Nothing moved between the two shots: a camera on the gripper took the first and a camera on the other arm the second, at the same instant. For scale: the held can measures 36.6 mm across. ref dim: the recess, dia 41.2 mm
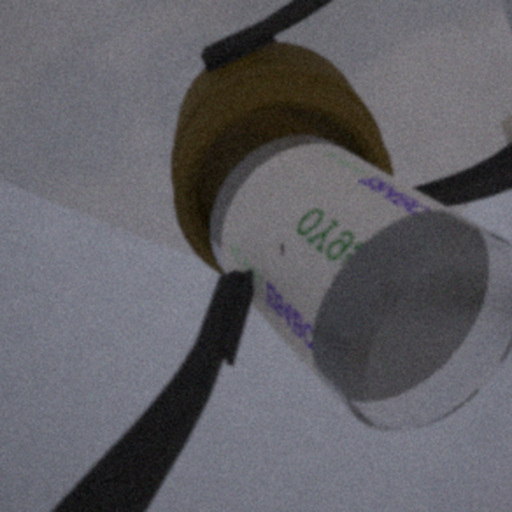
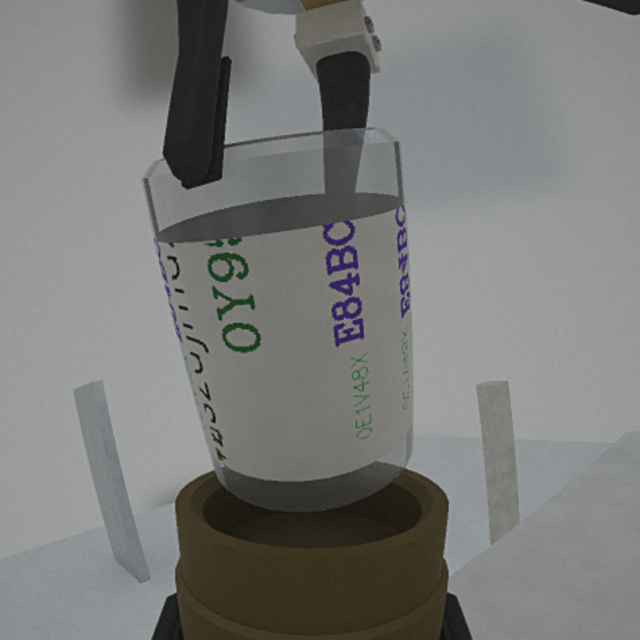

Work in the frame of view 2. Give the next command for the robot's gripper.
Swing the held can's back end 7° to the right and 20° away from the viewer, pivoting on its leading end. Then push it straight in.
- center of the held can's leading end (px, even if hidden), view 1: (286, 213)
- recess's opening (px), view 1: (285, 197)
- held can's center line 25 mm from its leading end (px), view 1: (349, 265)
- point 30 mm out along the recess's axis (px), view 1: (303, 267)
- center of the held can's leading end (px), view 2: (313, 451)
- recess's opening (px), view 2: (312, 493)
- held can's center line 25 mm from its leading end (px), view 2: (295, 323)
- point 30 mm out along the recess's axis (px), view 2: (311, 330)
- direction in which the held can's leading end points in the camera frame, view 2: [0.12, 0.81, 0.57]
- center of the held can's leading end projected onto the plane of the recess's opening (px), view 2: (313, 491)
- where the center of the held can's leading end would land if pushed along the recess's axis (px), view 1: (282, 197)
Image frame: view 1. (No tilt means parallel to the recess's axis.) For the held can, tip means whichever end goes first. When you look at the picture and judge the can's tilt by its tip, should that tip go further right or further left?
The tip should go further right.
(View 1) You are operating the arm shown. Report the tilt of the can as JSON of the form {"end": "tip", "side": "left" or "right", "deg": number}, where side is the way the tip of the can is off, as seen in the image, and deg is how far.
{"end": "tip", "side": "left", "deg": 21}
